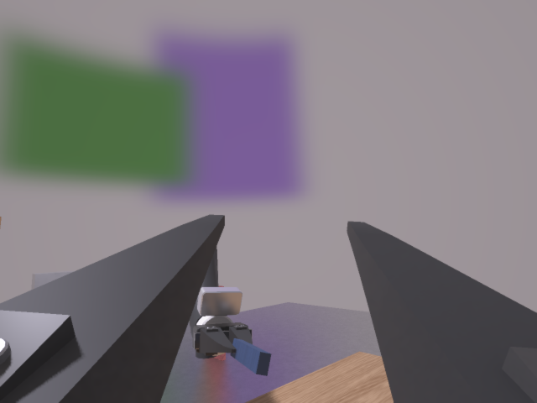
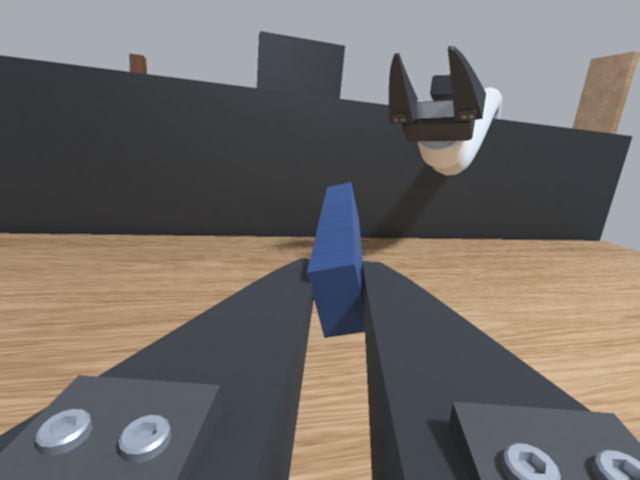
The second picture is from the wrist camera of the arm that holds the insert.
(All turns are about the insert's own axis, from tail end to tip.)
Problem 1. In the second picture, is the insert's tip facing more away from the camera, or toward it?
away
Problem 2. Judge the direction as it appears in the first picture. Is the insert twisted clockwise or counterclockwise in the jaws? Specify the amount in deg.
clockwise, 14 deg
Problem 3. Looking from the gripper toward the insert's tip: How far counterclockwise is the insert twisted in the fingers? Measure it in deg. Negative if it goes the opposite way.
+14
